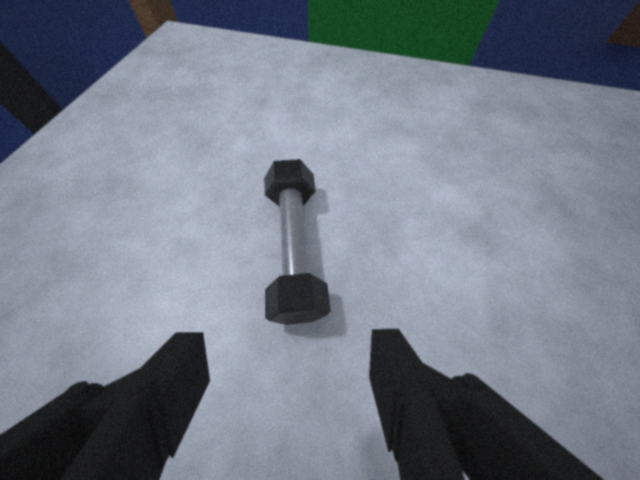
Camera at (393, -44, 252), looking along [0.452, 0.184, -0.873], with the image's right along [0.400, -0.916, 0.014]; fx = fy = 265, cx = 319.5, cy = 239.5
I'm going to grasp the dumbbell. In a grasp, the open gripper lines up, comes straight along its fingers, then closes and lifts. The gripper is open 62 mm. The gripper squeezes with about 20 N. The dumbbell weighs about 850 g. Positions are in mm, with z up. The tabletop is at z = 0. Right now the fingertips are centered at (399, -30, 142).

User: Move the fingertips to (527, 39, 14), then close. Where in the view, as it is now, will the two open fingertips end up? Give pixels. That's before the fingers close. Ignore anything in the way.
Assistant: (267, 220) and (325, 220)

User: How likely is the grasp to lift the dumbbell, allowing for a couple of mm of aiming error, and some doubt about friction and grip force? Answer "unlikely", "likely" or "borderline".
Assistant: likely

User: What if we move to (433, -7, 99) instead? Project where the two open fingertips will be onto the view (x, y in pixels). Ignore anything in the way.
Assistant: (233, 289) and (337, 288)

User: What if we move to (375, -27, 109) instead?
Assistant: (196, 413) and (333, 410)

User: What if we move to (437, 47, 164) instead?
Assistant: (90, 183) and (236, 182)

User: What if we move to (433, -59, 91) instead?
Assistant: (313, 328) and (417, 327)
